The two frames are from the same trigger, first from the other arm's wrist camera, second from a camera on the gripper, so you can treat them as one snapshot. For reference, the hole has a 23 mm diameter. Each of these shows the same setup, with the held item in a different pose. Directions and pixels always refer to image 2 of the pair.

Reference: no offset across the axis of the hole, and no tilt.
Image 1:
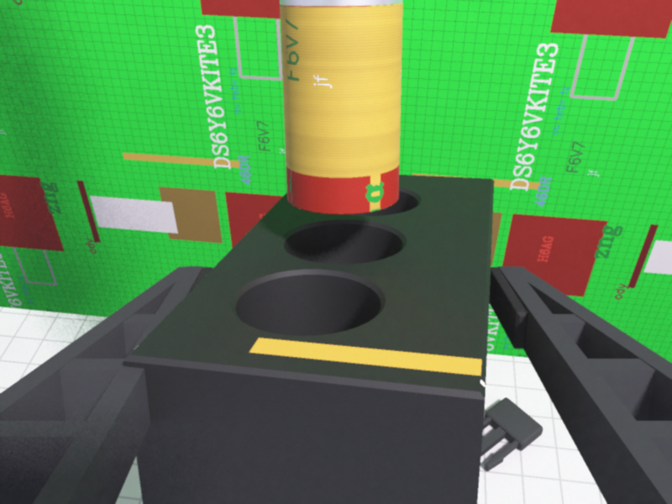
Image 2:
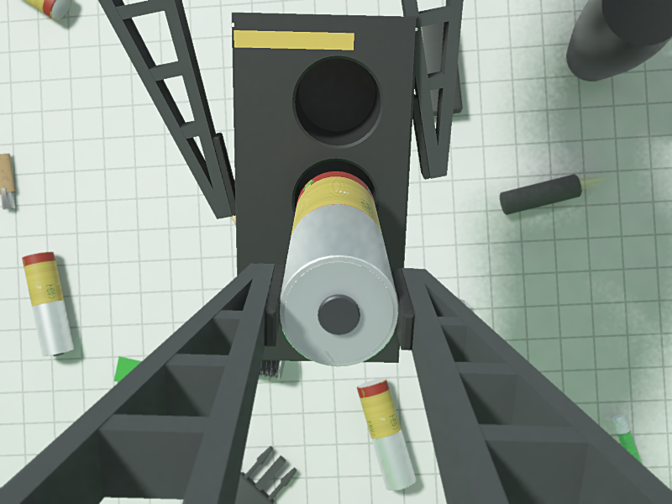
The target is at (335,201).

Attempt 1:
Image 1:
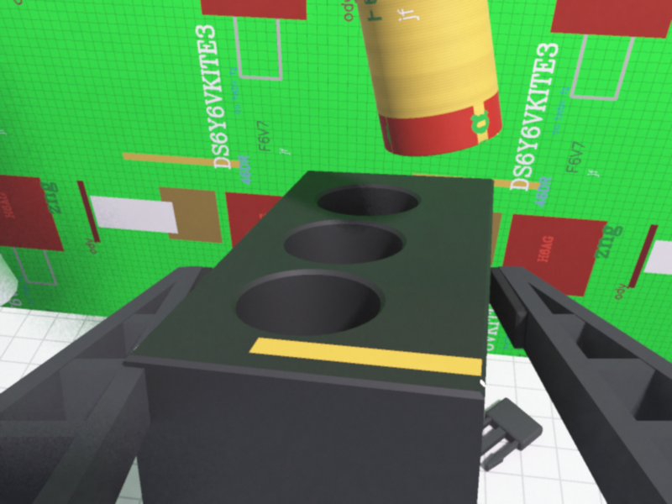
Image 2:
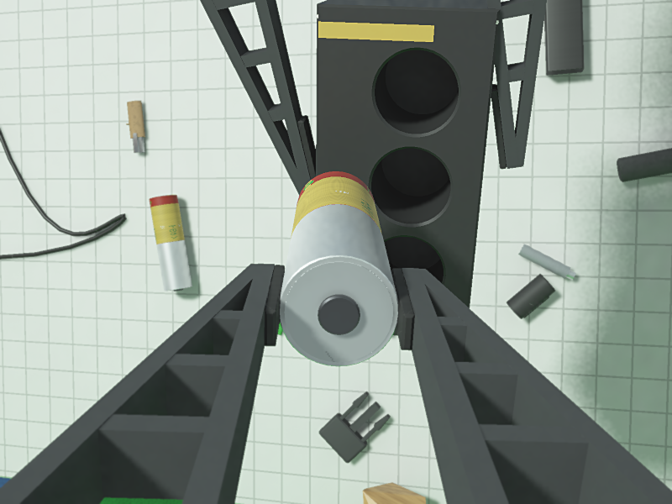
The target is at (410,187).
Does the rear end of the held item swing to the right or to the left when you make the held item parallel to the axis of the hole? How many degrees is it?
left, 8.3°
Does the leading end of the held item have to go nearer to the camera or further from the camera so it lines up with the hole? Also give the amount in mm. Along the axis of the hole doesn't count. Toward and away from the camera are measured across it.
nearer, 6.5 mm
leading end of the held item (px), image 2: (335,209)
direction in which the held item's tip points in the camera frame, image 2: [-0.01, -0.31, 0.95]

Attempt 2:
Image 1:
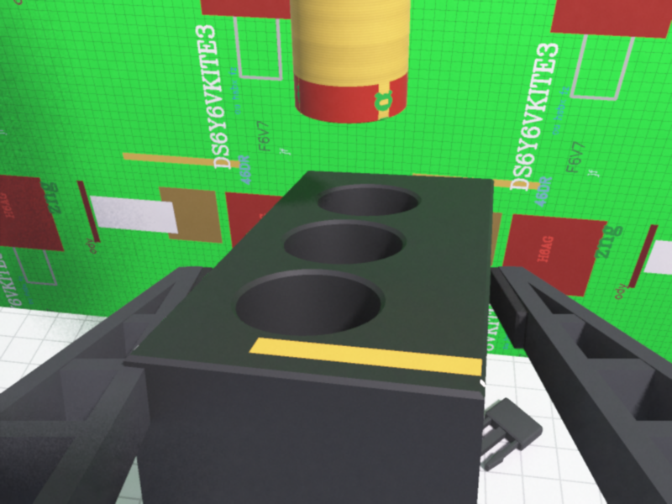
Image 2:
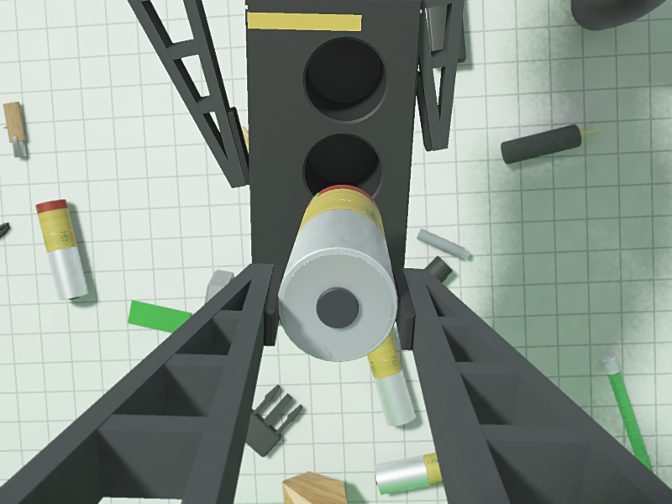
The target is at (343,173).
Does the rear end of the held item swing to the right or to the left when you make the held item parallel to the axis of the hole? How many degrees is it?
right, 1.1°
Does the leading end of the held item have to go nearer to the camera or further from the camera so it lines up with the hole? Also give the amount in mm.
nearer, 6.1 mm
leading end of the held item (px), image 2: (342,223)
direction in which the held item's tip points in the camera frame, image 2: [0.02, -0.24, 0.97]

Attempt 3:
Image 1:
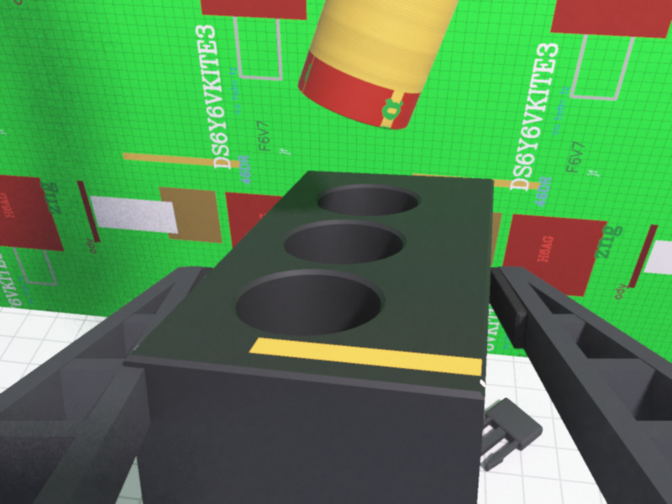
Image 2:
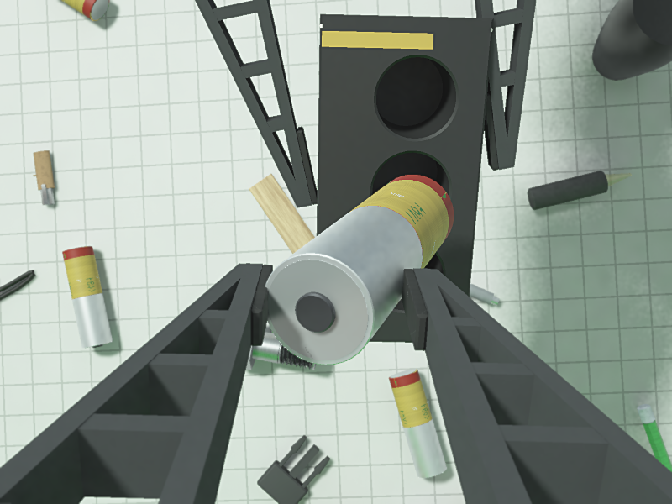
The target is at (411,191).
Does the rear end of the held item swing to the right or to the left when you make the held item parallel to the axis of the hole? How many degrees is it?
right, 20.6°
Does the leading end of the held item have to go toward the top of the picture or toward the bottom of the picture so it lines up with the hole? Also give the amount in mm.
down, 0.2 mm
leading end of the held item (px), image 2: (414,213)
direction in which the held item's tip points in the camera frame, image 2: [0.35, -0.29, 0.89]

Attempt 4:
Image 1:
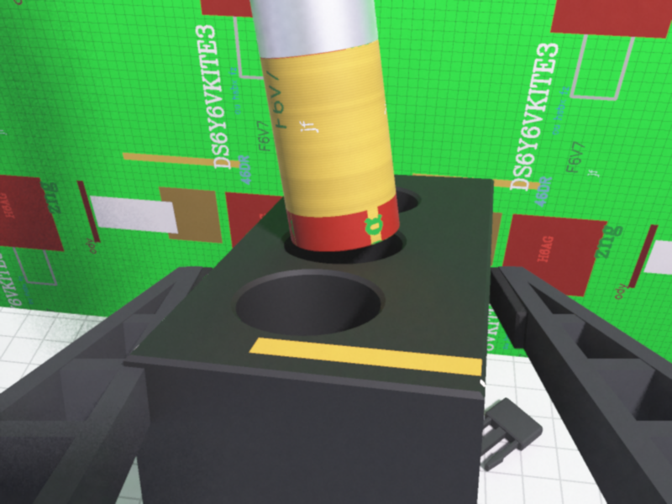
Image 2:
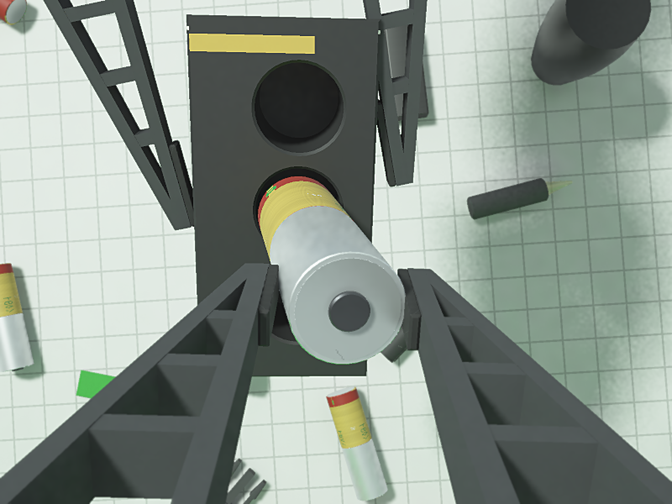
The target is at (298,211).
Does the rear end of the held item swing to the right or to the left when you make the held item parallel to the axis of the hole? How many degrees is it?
left, 7.3°
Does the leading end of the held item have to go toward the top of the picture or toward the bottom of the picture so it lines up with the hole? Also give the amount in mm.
up, 0.6 mm
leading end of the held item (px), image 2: (297,214)
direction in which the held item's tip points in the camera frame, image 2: [-0.18, -0.28, 0.94]

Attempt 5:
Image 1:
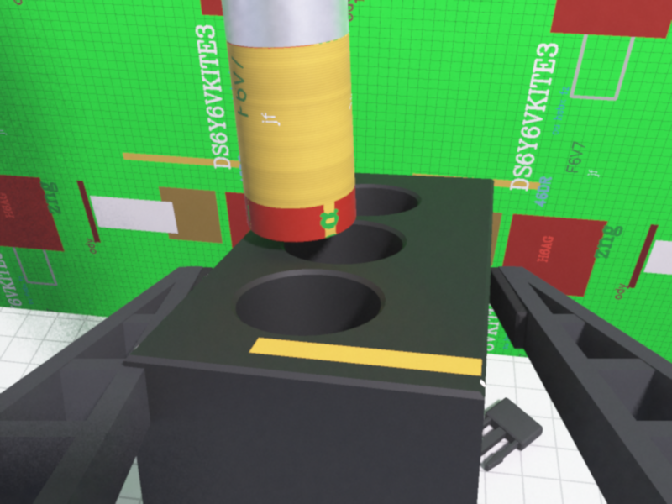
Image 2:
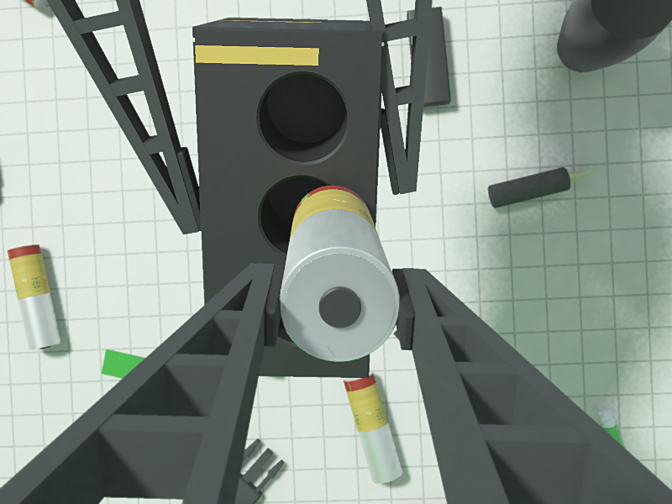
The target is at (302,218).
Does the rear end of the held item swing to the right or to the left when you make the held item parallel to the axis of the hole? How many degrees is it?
left, 0.6°
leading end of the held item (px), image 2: (332,223)
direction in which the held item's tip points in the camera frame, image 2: [-0.02, -0.24, 0.97]
